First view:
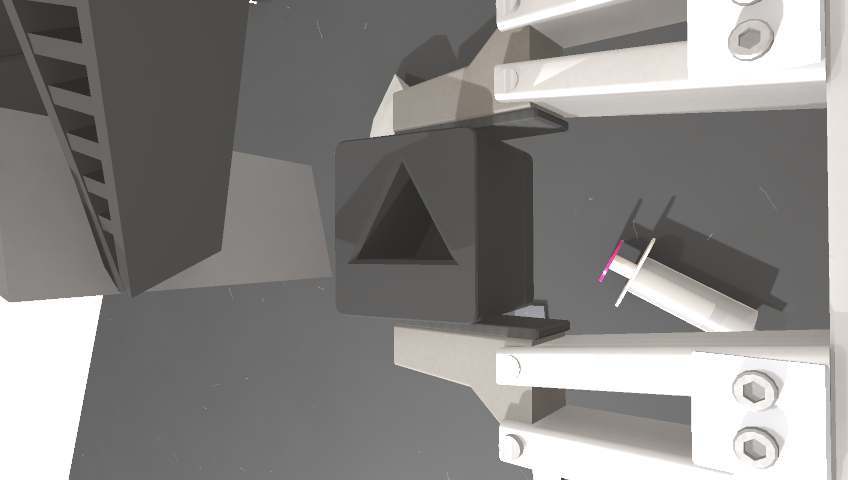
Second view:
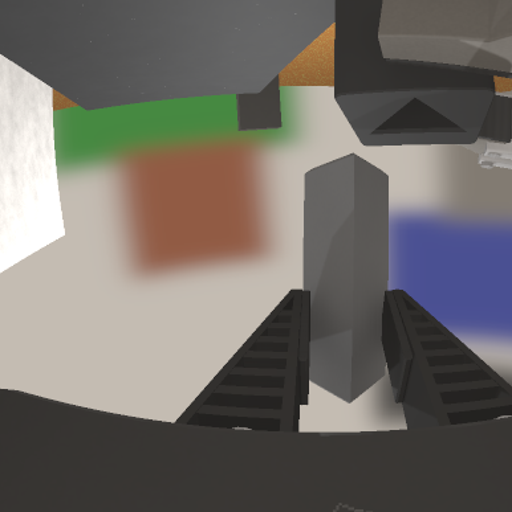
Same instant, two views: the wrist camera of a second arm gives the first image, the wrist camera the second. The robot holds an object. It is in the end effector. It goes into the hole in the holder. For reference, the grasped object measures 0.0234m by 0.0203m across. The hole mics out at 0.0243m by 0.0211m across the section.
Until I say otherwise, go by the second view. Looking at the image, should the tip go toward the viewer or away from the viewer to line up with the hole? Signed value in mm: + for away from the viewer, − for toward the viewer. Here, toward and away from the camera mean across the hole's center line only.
-2.4
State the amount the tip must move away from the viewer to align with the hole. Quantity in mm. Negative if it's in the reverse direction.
-2.4
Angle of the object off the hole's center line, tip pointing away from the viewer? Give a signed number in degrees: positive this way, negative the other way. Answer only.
-0.1
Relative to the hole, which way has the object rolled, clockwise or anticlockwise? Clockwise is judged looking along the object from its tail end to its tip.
Clockwise
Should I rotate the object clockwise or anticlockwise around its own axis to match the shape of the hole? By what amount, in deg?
16.6° anticlockwise
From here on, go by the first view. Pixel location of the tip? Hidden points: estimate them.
[301, 229]
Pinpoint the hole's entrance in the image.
[400, 226]
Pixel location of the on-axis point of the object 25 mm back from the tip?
[201, 225]
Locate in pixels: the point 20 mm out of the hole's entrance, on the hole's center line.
[341, 223]
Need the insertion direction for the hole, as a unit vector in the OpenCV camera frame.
[0.49, 0.01, 0.87]
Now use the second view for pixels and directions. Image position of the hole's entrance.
[417, 122]
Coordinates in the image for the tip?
[349, 164]
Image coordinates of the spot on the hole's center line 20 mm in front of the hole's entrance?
[419, 198]
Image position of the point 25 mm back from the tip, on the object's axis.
[348, 260]
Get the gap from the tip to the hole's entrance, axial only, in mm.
10.6
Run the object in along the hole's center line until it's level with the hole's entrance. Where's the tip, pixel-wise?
[349, 126]
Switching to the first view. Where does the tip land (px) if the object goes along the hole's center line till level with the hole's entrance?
[332, 230]
